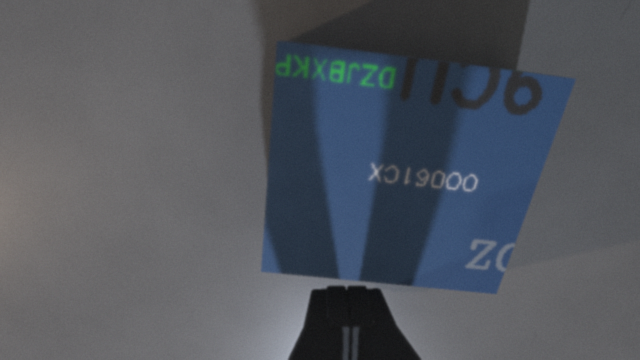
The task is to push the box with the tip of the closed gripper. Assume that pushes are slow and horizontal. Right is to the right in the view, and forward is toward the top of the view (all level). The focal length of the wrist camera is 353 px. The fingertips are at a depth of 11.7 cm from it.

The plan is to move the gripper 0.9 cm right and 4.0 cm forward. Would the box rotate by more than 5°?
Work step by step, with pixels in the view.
The push goes from (345, 311) to (379, 201).
In the view, it goes mostly up.
The center of mass is at (392, 168).
The push's line passes through the center of mass.
Pushing up, through the center of mass, slides it with almost no turn.
Answer: No.
